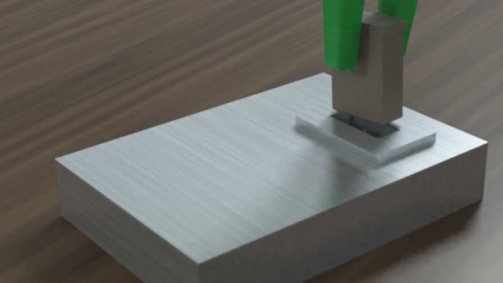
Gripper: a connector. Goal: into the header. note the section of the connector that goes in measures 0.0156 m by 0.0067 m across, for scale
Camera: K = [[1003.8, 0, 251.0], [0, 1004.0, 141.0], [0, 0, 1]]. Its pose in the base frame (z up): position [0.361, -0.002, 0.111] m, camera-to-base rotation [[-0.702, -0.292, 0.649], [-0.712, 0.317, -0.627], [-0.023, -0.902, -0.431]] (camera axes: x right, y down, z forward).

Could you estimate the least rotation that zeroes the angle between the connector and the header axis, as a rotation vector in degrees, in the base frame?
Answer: [-1, -3, 0]

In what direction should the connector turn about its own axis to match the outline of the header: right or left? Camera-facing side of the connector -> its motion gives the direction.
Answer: left

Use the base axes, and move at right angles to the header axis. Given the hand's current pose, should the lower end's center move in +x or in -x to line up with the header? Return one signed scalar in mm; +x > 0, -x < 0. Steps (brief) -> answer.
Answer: Move right ≈ -0.5 mm, along [-0.78, -0.63, 0.00]
Move away from the camera ≈ -3.0 mm, along [0.63, -0.78, 0.00]
x: -0.5 × -0.78 + -3.0 × 0.63 = -1.5 mm
Final answer: -1.5

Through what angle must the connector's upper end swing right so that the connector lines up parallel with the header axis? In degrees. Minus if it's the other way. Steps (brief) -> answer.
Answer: Lower end at (366, 113)
20 mm back along its center line: (366, 29)
If it were straight, that would be at (369, 30)
The difference has a component of 3.2 px left
At about 4.56 px/mm, that's 3.2 / 4.56 = 0.7 mm
Its upper end leans asin(0.7 / 20) = 2° that way, so its lower end points right
Final answer: 2

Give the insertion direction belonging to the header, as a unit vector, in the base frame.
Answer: [0.00, 0.00, -1.00]

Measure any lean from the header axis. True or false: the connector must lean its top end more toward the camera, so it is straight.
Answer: True

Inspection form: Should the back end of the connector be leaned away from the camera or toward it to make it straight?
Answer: The back end should be leaned 3° toward the camera.

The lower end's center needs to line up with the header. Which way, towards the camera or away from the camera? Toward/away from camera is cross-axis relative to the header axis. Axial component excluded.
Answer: towards

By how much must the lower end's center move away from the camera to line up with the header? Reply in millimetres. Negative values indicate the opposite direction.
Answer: -3.0

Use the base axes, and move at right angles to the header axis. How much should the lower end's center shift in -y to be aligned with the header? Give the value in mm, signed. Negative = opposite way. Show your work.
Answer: Move right ≈ -0.5 mm, along [-0.78, -0.63, 0.00]
Move away from the camera ≈ -3.0 mm, along [0.63, -0.78, 0.00]
y: -0.5 × -0.63 + -3.0 × -0.78 = 2.7 mm
Final answer: -2.7

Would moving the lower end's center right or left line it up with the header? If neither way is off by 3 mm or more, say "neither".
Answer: neither

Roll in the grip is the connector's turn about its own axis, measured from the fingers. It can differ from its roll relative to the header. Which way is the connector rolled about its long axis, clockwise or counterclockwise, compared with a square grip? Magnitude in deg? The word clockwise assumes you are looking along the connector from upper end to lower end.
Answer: 2 deg counterclockwise

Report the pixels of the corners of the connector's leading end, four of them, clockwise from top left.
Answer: (332, 109), (352, 102), (402, 117), (382, 126)

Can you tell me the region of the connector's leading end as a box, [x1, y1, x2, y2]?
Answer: [332, 102, 402, 126]

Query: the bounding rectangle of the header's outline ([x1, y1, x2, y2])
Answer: [329, 107, 400, 138]

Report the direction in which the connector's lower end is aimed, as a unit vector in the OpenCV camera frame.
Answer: [0.05, 0.92, 0.38]

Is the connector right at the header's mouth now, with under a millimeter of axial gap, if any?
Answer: yes

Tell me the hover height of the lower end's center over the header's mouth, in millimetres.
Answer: 0.9

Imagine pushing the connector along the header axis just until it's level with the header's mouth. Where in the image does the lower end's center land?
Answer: (366, 117)

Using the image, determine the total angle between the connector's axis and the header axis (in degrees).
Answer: 4
